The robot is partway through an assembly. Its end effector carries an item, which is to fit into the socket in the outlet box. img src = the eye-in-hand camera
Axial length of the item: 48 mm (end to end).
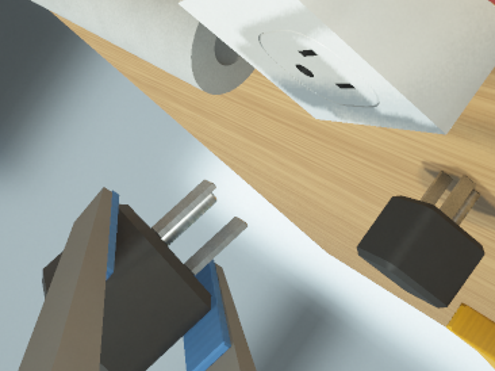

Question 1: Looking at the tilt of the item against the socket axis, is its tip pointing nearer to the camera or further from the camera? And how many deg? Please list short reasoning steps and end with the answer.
If it were straight, the item would be seen about 87° from end-on
It's seen about 82° from end-on
Its back end leans 87 - 82 = 5° nearer to the camera, so its tip points further from the camera
=> 5 degrees further
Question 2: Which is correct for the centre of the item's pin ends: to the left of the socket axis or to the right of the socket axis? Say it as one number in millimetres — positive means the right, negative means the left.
-1.2
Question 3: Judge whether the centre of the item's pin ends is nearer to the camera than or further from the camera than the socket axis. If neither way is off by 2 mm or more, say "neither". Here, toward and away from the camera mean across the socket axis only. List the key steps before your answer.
Tip at (219, 197), socket at (316, 70)
Gap along the axis ≈ 38.9 mm
Pushed straight in, it lands at (309, 70)
Its miss has a component of 3.6 px further from the camera
Scale that way ≈ 1.26 px/mm
Offset = 3.6 / 1.26 = 2.9 mm
=> further
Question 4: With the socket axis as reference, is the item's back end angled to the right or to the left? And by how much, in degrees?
12 degrees left
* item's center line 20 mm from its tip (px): (160, 252)
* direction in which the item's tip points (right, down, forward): [0.74, -0.67, 0.07]
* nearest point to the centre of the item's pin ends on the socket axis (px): (224, 200)
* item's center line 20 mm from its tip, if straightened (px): (173, 263)
